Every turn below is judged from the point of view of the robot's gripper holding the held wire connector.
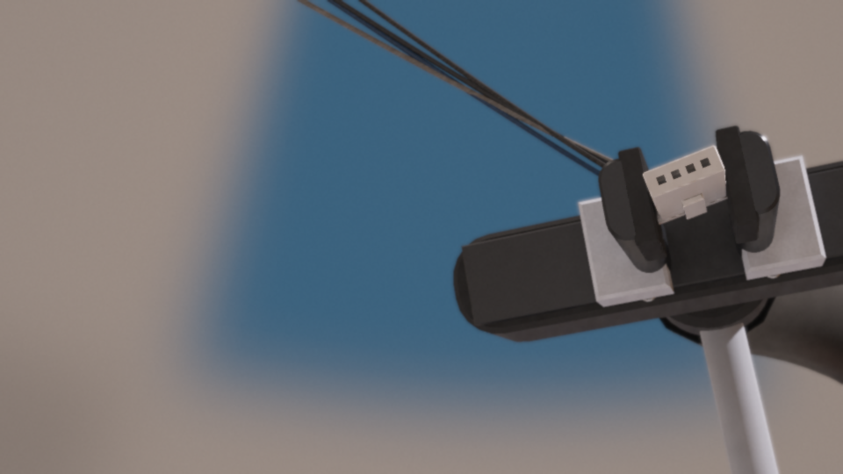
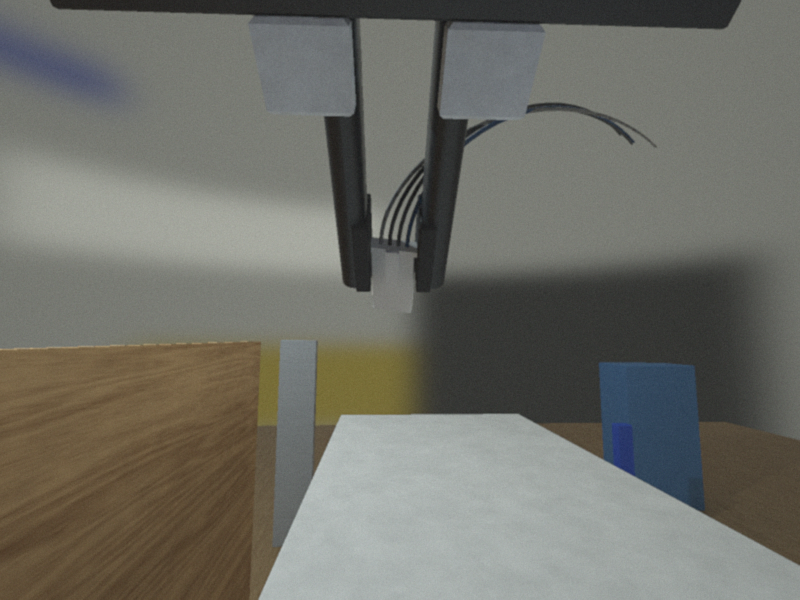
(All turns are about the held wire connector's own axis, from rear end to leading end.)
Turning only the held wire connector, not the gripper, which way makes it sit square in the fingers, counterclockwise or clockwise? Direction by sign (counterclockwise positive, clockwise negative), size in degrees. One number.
10
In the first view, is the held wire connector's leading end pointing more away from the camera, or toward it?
Toward
